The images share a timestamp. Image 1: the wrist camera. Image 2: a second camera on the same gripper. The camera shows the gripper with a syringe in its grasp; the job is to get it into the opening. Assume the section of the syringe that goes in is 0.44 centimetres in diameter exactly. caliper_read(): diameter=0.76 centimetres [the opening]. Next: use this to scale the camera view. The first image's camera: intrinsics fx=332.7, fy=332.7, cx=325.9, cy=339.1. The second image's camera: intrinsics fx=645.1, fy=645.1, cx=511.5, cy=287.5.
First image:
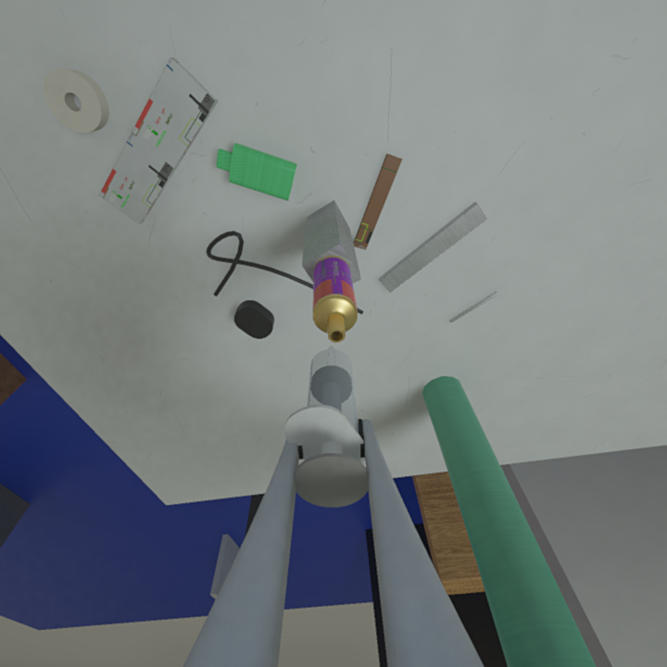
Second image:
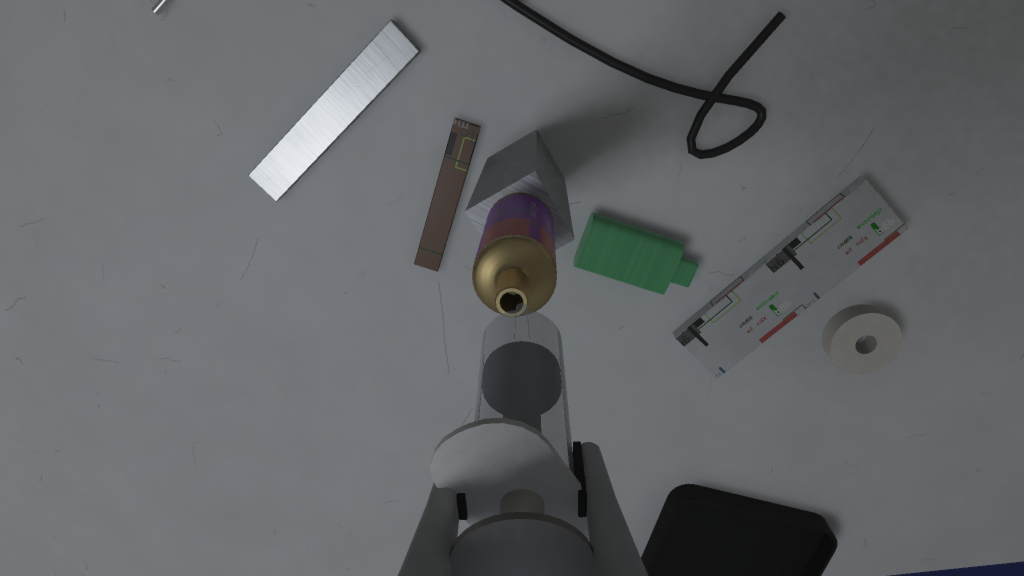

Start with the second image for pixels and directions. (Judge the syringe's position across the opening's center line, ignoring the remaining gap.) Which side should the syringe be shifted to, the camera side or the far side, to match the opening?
The far side, 2.4 mm.
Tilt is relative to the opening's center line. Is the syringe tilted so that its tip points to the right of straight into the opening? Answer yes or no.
no
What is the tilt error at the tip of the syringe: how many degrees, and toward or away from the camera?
7° toward the camera
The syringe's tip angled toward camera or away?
toward
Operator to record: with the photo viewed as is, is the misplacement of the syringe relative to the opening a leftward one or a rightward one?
Rightward
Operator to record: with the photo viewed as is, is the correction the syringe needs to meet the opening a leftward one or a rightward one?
Leftward
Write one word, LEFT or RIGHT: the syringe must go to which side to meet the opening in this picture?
LEFT
